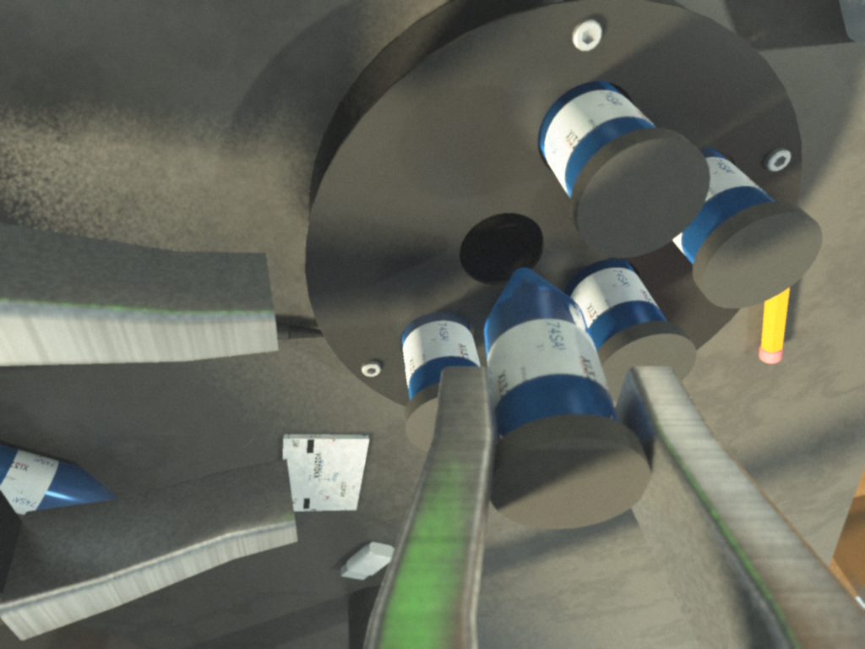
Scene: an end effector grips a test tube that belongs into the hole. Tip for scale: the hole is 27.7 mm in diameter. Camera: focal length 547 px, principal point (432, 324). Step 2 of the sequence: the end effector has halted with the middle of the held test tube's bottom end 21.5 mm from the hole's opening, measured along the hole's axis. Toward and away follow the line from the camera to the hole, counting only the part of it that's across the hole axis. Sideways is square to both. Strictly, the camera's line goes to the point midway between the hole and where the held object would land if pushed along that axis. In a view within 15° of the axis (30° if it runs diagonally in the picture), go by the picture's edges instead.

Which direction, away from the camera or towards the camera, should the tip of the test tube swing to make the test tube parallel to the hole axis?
towards
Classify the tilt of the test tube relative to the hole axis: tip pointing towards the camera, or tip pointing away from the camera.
away
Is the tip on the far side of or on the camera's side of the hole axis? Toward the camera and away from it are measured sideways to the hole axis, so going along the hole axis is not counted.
camera's side
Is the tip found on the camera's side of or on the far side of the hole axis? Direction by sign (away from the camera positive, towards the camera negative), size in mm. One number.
-5.1
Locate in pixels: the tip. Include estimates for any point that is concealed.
(523, 276)
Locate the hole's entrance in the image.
(502, 250)
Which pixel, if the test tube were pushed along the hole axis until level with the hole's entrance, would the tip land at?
(505, 235)
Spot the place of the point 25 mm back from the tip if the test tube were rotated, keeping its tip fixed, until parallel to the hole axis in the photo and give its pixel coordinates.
(547, 337)
